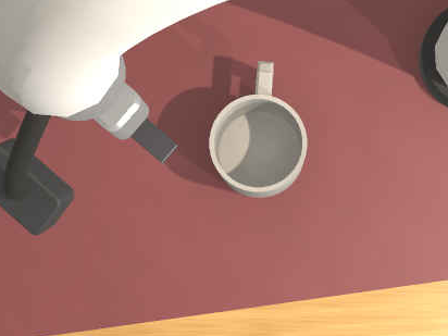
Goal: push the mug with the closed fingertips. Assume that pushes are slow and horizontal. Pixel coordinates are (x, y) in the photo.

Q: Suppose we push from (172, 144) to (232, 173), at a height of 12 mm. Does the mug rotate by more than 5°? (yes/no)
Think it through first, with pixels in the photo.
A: In the photo, it goes mostly right.
The center of mass is at (259, 141).
The push's line passes below the center of mass.
Pushing right, below the center of mass, turns it counterclockwise.
Answer: yes
